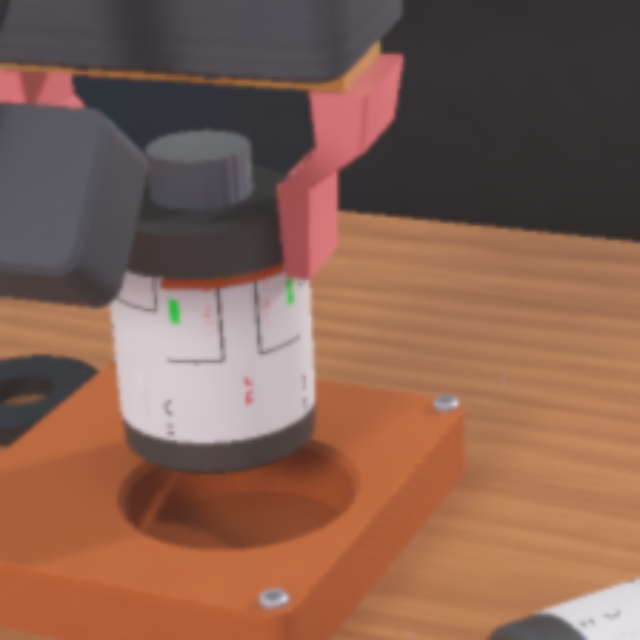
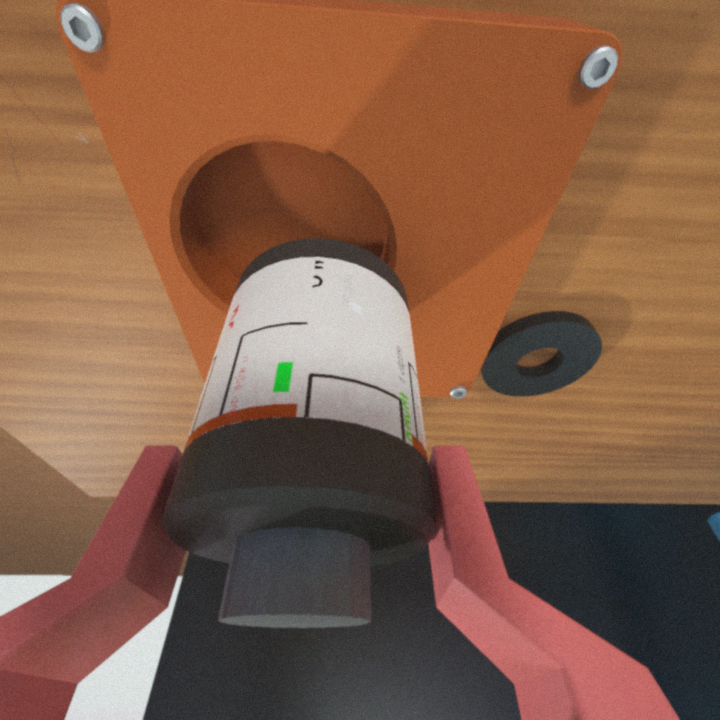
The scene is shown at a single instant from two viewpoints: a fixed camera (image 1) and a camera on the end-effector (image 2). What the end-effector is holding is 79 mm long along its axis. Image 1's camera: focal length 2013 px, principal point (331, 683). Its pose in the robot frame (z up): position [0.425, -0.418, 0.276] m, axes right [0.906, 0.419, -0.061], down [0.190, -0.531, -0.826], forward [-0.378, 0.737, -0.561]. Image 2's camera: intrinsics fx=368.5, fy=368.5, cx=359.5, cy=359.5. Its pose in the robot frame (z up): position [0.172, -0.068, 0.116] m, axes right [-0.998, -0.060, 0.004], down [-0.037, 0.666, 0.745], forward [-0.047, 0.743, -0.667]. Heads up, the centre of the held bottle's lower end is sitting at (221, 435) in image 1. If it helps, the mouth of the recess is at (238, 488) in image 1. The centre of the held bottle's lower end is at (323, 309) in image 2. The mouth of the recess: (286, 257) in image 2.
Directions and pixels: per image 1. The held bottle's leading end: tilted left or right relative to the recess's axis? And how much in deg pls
Left, 1.1°
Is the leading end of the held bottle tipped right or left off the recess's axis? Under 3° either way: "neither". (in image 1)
neither
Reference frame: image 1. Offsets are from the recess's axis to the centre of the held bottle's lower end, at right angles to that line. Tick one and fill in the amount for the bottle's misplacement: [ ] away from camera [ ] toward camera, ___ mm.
Away from camera, 16.5 mm
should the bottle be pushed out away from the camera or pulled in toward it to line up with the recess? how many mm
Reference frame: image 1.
pulled in toward the camera, 16.5 mm
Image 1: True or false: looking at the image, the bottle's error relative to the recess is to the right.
False
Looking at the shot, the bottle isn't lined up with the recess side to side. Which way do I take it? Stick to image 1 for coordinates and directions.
Right
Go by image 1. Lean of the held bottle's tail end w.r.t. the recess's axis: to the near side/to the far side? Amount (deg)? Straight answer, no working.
Far side, 2.1°
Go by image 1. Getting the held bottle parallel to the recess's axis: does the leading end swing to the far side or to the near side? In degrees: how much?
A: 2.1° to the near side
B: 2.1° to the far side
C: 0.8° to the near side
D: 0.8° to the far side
B
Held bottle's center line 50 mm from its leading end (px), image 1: (206, 258)
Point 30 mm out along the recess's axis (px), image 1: (228, 385)
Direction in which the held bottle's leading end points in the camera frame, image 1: [0.05, 0.85, 0.53]
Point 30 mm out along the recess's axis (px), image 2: (271, 326)
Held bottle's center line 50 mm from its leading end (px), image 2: (310, 462)
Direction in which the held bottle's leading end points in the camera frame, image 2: [0.00, -0.77, 0.64]
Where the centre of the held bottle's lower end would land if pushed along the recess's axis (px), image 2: (325, 293)
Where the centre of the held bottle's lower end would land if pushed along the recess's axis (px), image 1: (223, 460)
